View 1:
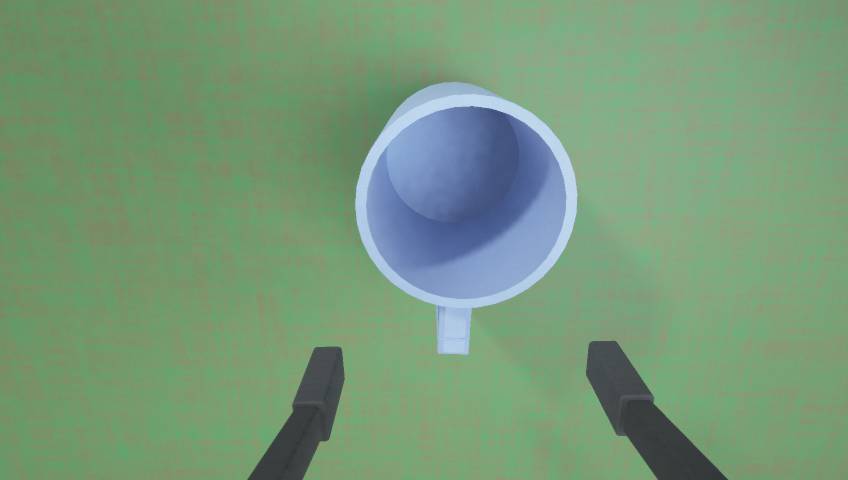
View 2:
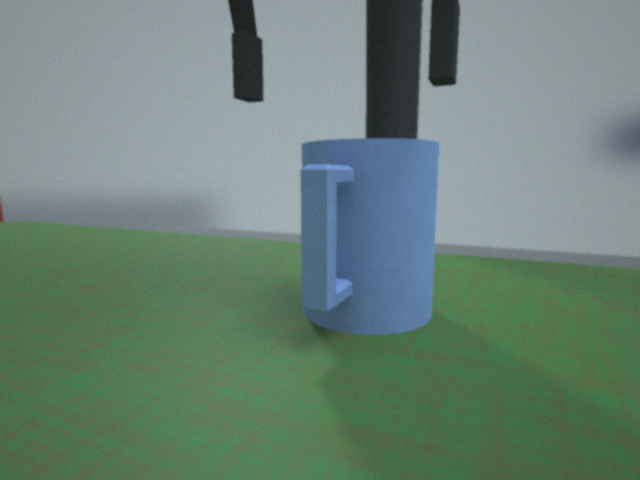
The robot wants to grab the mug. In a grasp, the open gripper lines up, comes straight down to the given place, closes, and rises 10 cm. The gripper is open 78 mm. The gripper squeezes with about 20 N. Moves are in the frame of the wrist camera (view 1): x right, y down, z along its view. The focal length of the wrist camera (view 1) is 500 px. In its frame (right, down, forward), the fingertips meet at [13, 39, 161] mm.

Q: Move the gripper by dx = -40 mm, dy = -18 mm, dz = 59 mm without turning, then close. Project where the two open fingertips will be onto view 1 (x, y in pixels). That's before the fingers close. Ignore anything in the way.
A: [274, 290] and [452, 286]

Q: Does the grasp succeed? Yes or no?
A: No

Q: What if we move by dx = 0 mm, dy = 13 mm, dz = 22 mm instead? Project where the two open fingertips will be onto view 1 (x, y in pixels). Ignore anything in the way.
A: [353, 383] and [566, 378]

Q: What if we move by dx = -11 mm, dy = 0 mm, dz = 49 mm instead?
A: [335, 334] and [521, 330]

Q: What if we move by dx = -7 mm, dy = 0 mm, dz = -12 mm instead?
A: [313, 373] and [576, 368]

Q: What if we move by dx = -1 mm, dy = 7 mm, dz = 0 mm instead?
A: [339, 386] and [582, 381]

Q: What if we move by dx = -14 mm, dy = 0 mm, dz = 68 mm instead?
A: [337, 327] and [508, 323]

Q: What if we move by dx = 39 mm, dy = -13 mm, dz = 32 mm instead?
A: [459, 308] and [662, 304]

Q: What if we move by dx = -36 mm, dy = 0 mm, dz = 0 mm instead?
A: [232, 363] and [474, 358]

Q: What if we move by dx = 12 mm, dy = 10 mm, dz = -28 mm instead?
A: [371, 428] and [666, 422]
